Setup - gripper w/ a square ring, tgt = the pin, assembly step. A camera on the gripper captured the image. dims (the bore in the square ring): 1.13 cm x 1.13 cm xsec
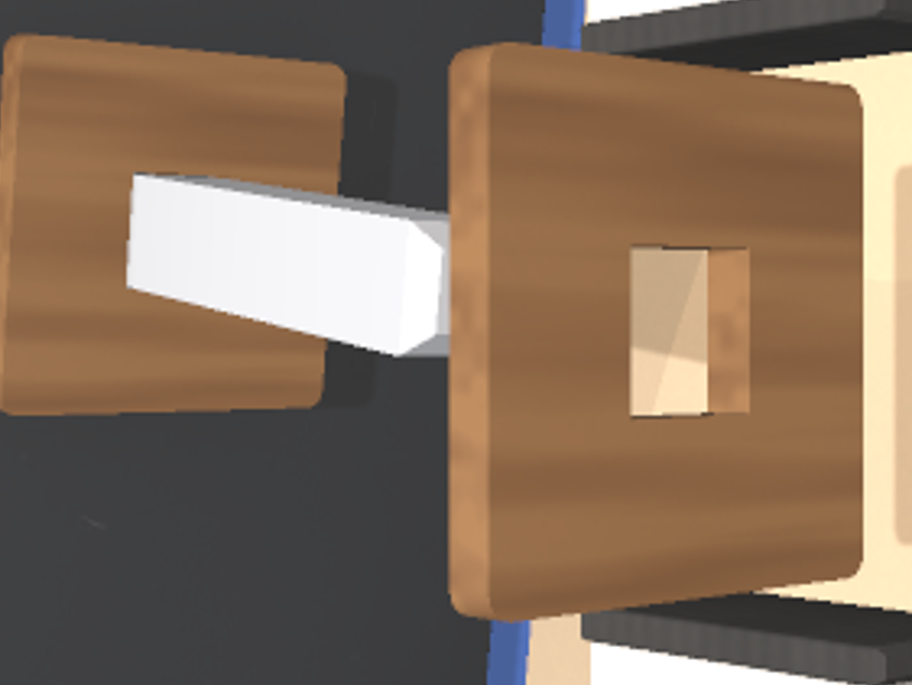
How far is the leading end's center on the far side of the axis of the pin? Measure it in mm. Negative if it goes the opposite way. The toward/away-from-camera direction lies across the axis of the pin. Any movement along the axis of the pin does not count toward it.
-6

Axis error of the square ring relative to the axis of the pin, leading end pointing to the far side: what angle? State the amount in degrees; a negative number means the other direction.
-1.3

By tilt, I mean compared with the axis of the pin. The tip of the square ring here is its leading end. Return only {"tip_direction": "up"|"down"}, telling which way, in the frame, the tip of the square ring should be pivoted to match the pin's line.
{"tip_direction": "up"}

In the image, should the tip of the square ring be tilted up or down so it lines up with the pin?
up

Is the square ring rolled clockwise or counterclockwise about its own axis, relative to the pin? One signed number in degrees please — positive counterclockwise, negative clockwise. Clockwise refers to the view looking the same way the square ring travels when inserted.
-0.1
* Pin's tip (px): (473, 292)
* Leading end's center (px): (649, 331)
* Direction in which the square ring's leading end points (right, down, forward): [-0.68, 0.00, 0.74]
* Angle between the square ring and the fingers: 0.0 deg
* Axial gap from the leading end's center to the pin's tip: 28 mm
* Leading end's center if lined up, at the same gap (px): (712, 341)
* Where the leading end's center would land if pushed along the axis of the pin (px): (412, 283)
